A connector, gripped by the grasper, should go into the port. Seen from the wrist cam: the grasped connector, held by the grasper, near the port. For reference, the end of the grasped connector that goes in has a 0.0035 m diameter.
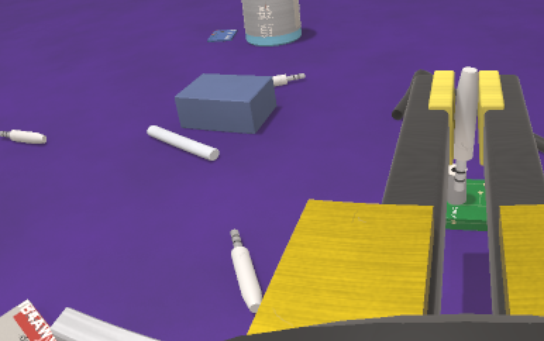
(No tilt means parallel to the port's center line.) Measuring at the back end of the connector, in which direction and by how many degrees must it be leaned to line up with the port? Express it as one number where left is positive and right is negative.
+4.6°
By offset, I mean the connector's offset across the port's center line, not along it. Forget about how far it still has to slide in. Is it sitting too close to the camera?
Yes
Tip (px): (458, 189)
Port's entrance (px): (456, 169)
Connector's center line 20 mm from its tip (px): (463, 139)
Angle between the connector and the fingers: 90.2°
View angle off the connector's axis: 54.9°
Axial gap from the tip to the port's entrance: 10.2 mm
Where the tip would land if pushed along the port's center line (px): (459, 212)
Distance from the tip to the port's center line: 28.6 mm
